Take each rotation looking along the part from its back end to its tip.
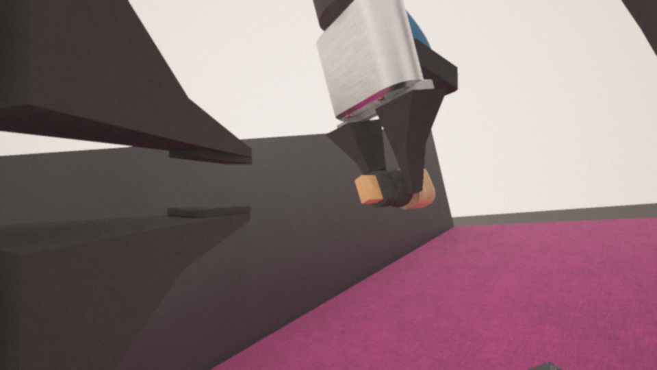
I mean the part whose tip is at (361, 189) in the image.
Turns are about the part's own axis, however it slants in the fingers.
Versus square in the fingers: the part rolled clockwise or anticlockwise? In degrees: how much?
Clockwise, 17°

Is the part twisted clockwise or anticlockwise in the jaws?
Clockwise
